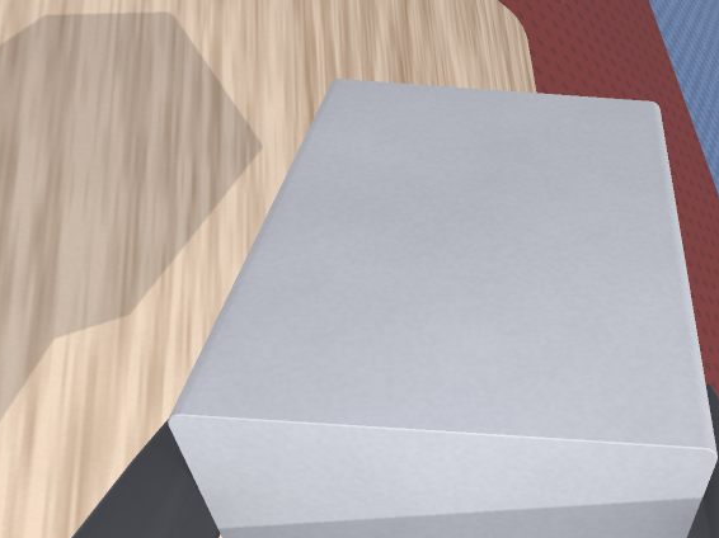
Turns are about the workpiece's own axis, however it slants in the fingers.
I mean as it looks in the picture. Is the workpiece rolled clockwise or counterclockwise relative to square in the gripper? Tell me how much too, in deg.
2 deg clockwise
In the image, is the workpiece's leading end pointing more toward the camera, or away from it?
away
